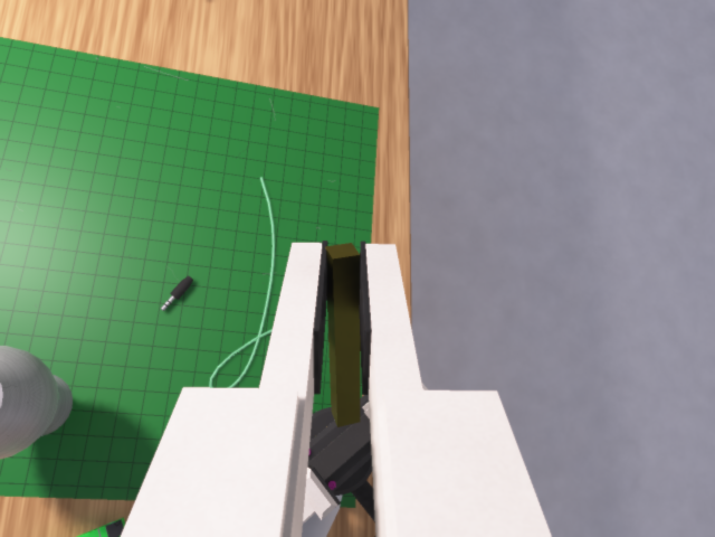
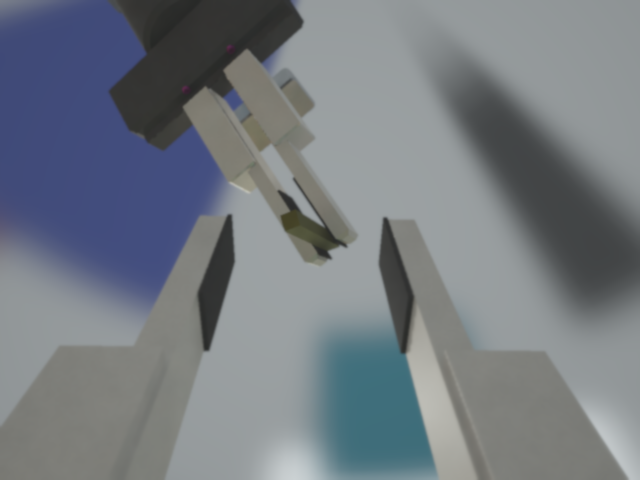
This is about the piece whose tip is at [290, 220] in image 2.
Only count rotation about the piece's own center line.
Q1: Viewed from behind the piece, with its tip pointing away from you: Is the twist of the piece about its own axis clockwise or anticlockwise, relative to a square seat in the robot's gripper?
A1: Anticlockwise
